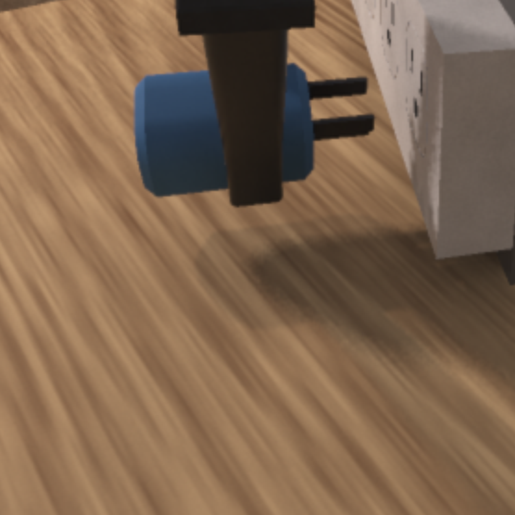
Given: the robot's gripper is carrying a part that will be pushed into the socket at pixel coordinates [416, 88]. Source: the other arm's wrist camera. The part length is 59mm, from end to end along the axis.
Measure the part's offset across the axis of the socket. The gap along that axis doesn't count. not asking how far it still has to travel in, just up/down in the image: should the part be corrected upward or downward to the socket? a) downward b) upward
b

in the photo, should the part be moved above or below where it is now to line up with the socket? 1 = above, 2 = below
1

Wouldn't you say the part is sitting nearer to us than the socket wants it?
No

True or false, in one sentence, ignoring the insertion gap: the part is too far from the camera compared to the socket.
True, it is too far from the camera.
